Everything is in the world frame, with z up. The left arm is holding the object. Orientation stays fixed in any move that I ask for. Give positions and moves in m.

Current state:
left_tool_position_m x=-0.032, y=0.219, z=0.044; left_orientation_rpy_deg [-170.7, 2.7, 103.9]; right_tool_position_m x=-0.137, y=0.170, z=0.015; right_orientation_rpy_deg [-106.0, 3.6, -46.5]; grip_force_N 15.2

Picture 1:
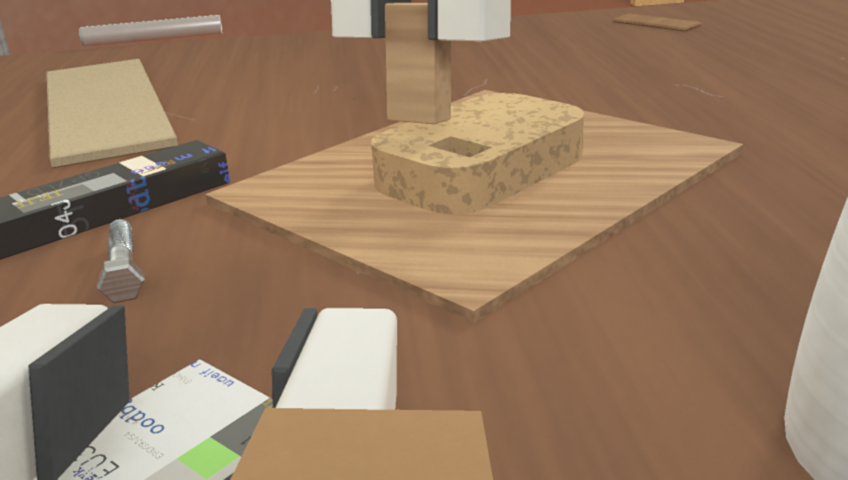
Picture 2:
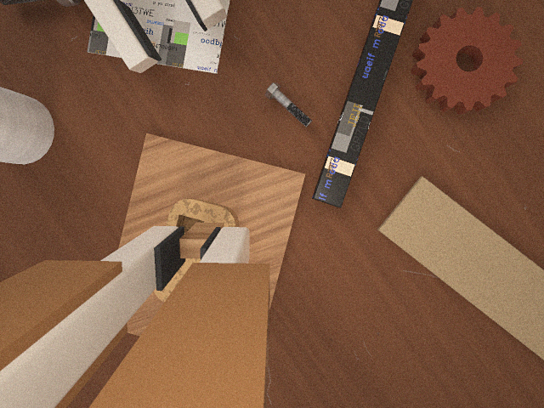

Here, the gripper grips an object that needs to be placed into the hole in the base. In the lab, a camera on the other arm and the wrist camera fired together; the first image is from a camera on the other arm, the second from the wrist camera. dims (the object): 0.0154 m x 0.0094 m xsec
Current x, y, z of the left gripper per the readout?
x=-0.032, y=0.219, z=0.044

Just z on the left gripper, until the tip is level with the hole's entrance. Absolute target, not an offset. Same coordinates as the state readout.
x=-0.032, y=0.219, z=0.039
